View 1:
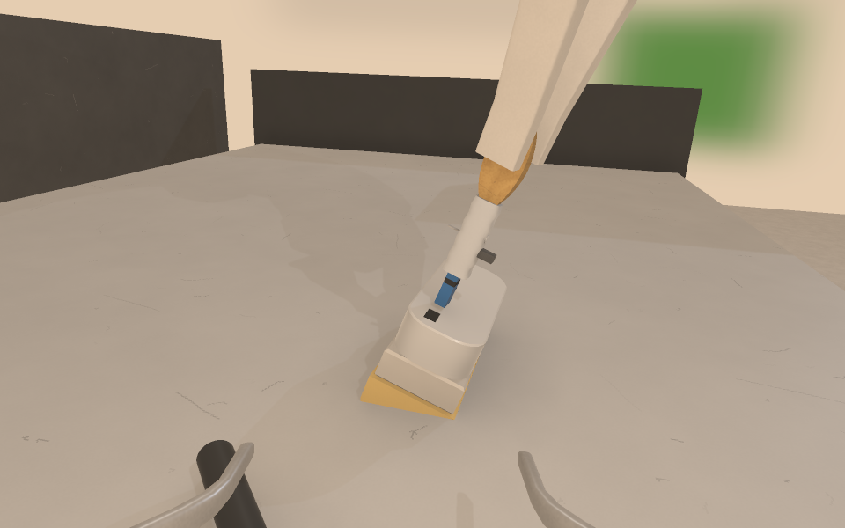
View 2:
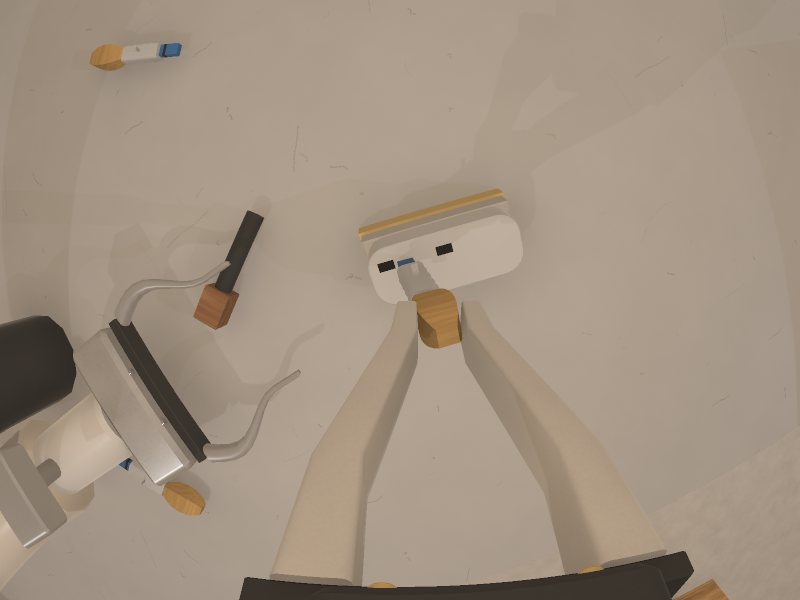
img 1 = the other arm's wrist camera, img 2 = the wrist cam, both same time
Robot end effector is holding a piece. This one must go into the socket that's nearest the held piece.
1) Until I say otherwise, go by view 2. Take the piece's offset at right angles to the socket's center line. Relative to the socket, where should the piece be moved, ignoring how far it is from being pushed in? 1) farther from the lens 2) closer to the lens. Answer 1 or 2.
1

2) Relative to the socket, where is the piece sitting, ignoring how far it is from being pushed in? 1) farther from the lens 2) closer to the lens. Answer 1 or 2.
2

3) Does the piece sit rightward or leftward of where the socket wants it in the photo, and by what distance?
Rightward, 9.8 mm

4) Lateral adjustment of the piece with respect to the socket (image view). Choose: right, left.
Left

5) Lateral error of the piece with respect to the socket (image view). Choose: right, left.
Right

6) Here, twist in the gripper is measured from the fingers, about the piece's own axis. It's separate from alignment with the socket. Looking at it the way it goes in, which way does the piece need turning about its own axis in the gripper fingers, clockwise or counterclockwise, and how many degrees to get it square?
12° clockwise

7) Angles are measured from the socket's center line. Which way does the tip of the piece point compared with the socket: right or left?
Left

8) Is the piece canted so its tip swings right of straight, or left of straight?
Left

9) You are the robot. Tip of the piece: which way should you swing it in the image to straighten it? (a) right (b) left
a
